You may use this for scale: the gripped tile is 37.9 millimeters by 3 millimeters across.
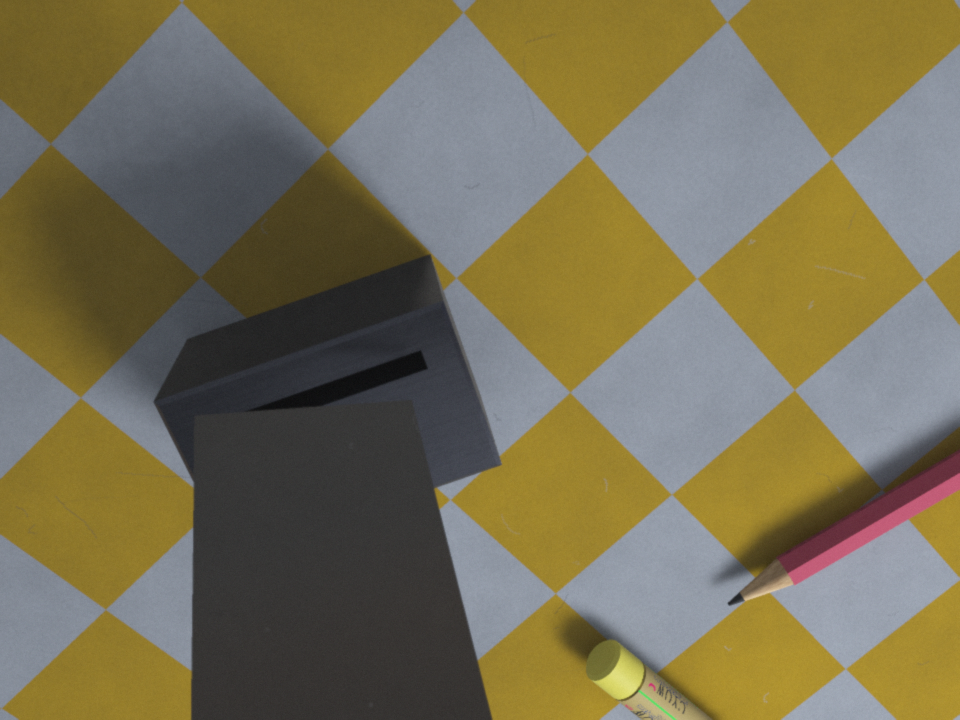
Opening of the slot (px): (330, 392)
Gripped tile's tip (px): (305, 413)
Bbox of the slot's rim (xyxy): [232, 349, 428, 434]
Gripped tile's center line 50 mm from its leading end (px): (335, 653)
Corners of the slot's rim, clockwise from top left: (232, 415), (421, 349), (428, 368), (241, 434)
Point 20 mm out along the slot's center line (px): (327, 434)
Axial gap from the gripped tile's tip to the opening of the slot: 17.7 mm
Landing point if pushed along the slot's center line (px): (311, 377)
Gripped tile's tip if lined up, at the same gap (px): (327, 429)
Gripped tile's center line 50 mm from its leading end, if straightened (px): (284, 566)
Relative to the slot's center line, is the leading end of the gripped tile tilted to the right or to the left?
Left
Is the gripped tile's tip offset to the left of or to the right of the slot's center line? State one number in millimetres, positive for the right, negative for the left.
-4.1
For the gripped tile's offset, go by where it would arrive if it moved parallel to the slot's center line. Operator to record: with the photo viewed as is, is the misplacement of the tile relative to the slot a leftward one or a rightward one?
Leftward
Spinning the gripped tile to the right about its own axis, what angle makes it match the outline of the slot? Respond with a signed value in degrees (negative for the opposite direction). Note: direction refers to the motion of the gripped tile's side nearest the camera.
-20
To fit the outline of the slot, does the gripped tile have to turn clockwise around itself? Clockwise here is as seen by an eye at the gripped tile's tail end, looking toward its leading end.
No
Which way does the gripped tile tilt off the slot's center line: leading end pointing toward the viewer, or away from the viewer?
Toward
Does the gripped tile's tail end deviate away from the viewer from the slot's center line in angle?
Yes
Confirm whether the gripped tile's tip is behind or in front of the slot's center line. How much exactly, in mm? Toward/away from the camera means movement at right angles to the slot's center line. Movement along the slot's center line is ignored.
In front, 2.7 mm
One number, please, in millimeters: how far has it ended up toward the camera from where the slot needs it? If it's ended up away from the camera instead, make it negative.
+2.7 mm
